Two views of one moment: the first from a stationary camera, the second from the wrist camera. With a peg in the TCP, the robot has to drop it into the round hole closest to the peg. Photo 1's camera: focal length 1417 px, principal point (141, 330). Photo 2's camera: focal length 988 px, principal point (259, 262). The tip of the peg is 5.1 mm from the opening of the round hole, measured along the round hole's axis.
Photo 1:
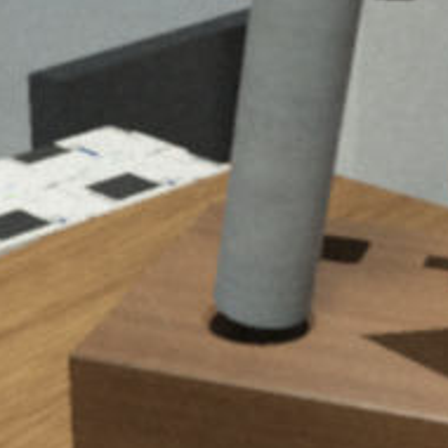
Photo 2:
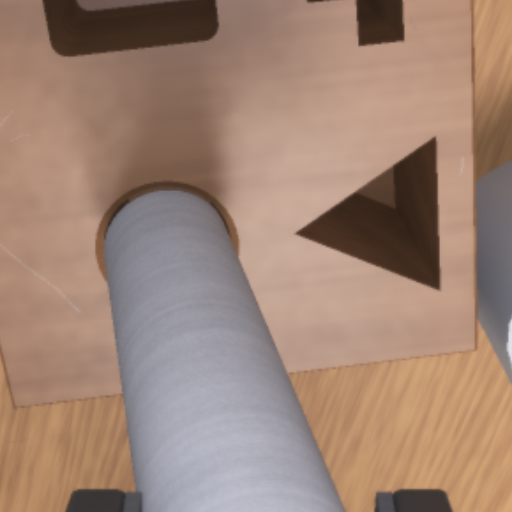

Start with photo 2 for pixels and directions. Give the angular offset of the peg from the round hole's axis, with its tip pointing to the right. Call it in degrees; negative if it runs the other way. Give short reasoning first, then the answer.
Tip at (167, 249)
50 mm back along its center line: (195, 352)
If it were straight, that would be at (163, 349)
The difference has a component of 32.1 px to the right
At about 5.08 px/mm, that's 32.1 / 5.08 = 6.3 mm
Its back end leans asin(6.3 / 50) = 7° that way, so its tip points to the left
Answer: -7

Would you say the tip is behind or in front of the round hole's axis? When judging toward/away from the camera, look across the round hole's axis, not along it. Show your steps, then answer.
Photo 2: tip at (167, 249), round hole at (167, 249)
Photo 1: tip at (262, 301), round hole at (259, 319)
Let g be the gap along the axis, d the offset away from photo 2's camera, and s the offset to the right in photo 2
s ≈ -0.2 mm
In photo 2 it looks 0.0 mm out along the axis: 0.4 g + 0.92 d = 0.0
In photo 1 it looks 5.5 mm out along the axis: 0.89 g - 0.4 d - 0.2 s = 5.5
Solving: g = 5.1 mm, d = -2.2 mm
Answer: in front

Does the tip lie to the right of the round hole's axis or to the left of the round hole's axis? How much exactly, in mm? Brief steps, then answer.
Tip at (167, 249), round hole at (167, 249)
Gap along the axis ≈ 5.1 mm
Pushed straight in, it lands at (167, 240)
Its miss has a component of 0.7 px to the left
Scale that way ≈ 4.05 px/mm
Offset = 0.7 / 4.05 = 0.2 mm
Answer: 0.2 mm left

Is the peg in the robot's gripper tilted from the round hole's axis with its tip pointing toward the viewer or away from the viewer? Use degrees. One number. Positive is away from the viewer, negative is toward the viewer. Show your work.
Tip at (167, 249)
50 mm back along its center line: (195, 352)
If it were straight, that would be at (163, 349)
The difference has a component of 3.5 px away from the viewer
At about 4.44 px/mm, that's 3.5 / 4.44 = 0.8 mm
Its back end leans asin(0.8 / 50) = 1° that way, so its tip points toward the viewer
Answer: -1

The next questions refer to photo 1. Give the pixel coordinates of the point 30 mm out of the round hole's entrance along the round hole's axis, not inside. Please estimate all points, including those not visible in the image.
(261, 230)

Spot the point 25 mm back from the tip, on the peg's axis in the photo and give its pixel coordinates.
(272, 230)

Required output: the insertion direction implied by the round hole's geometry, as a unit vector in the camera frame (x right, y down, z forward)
[0.02, 0.89, 0.45]

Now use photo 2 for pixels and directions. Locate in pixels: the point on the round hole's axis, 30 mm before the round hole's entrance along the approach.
(165, 302)

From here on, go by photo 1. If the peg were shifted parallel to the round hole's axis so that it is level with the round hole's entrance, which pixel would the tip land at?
(261, 316)

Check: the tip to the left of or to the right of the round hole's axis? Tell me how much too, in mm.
0.8 mm right

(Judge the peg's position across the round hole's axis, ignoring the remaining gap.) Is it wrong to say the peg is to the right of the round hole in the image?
No

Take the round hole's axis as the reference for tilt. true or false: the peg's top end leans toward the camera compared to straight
true

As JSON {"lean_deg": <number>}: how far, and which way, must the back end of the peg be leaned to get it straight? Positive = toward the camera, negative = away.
{"lean_deg": -4}
